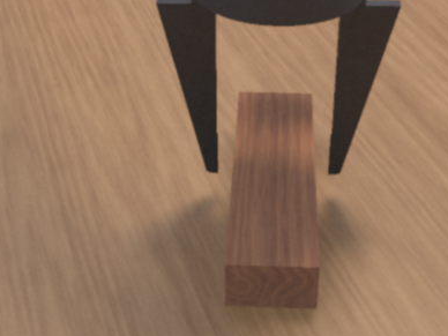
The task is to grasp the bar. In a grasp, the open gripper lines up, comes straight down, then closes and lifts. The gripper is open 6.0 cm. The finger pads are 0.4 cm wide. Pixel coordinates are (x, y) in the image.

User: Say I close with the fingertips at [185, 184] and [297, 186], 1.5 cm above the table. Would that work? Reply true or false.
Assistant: false
